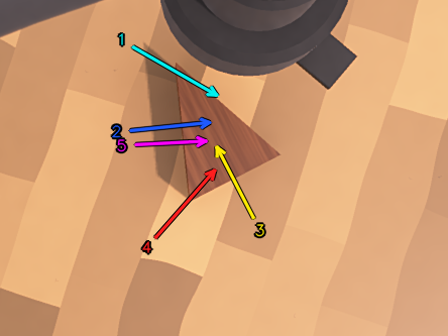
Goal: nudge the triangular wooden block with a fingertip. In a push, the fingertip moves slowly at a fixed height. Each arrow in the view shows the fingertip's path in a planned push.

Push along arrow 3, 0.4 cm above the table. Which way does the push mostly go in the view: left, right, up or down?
up

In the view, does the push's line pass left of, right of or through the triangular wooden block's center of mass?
Through it

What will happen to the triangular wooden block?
It slides along with almost no turn.
